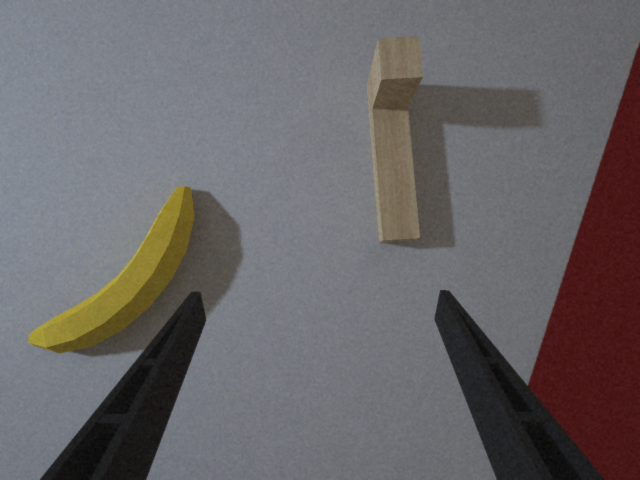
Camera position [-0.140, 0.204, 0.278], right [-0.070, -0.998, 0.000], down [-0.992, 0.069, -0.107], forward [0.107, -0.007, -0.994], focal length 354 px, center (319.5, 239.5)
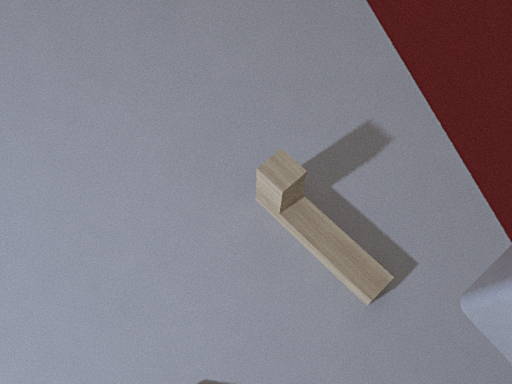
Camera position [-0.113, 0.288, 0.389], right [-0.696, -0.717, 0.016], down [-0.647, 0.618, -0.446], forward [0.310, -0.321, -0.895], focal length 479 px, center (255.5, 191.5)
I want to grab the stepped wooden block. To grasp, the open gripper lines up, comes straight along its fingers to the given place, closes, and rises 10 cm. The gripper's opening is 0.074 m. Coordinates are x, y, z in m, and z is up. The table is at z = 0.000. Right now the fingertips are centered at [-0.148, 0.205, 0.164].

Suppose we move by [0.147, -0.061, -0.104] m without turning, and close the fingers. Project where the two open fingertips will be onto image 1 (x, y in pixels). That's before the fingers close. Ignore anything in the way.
[340, 60] and [453, 60]

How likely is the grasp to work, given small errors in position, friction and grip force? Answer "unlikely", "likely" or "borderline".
borderline

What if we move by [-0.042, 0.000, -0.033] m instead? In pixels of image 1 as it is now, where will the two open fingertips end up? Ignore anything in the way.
[234, 405] and [420, 404]

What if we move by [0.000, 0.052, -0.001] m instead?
[40, 317] and [274, 316]

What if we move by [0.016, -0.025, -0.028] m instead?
[286, 255] and [470, 254]

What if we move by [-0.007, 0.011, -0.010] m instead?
[180, 327] and [396, 326]

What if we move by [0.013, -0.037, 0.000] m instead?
[318, 257] and [548, 255]

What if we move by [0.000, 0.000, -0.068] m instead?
[247, 295] and [393, 294]
